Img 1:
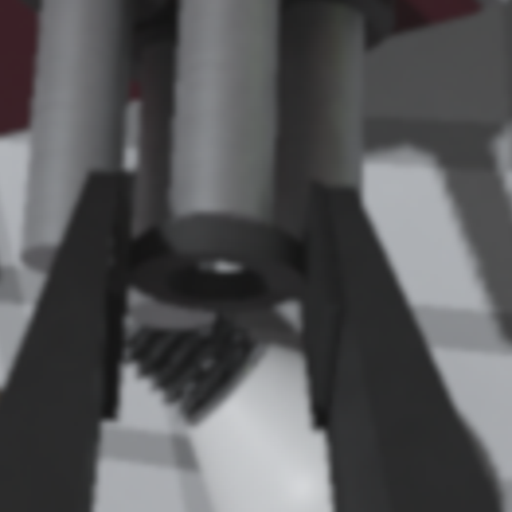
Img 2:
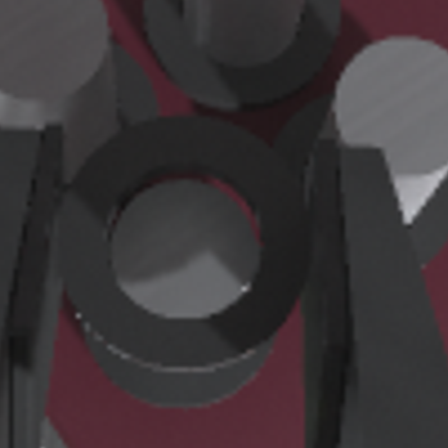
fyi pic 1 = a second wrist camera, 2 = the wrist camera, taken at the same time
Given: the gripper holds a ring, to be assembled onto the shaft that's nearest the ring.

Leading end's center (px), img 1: [219, 249]
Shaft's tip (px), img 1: [220, 230]
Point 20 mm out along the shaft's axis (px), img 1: [213, 388]
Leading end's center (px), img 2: [184, 247]
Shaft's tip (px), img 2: [183, 251]
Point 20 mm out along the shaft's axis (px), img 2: [185, 215]
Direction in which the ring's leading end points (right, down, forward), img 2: [0.01, 0.15, 0.99]
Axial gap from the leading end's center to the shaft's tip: 2.6 mm
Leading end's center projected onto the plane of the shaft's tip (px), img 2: [183, 252]
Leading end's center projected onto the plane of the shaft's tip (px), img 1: [219, 230]
